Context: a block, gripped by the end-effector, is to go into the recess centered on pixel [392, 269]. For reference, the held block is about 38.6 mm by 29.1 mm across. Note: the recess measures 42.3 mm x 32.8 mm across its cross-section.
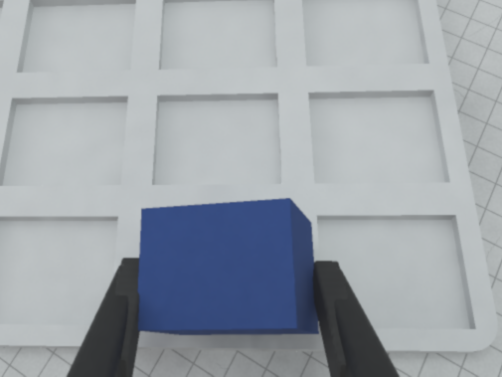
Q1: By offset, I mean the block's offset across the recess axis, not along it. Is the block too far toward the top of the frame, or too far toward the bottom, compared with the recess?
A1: Too far toward the bottom

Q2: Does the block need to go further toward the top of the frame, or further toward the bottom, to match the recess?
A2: Further toward the top

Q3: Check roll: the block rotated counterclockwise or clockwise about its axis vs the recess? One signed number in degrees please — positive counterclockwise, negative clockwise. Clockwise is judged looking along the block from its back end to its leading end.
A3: 0

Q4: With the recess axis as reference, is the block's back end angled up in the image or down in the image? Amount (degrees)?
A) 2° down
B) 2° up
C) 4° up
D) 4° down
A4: D

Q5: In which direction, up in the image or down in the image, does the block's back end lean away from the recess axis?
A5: down

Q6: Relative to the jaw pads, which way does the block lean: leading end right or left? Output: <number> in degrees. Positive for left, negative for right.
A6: -17

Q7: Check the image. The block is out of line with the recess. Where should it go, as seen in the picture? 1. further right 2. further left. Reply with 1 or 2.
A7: 1

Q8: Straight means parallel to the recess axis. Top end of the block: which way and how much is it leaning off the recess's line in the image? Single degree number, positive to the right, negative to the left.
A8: -14°

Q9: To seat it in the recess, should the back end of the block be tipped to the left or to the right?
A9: right

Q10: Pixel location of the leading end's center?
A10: (246, 278)

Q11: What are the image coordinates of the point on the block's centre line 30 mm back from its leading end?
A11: (214, 264)

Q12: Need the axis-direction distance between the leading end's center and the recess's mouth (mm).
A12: 12.9 mm

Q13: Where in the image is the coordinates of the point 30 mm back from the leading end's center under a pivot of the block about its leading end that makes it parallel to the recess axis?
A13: (244, 254)

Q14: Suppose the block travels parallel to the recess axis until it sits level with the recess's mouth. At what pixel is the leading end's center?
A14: (247, 287)
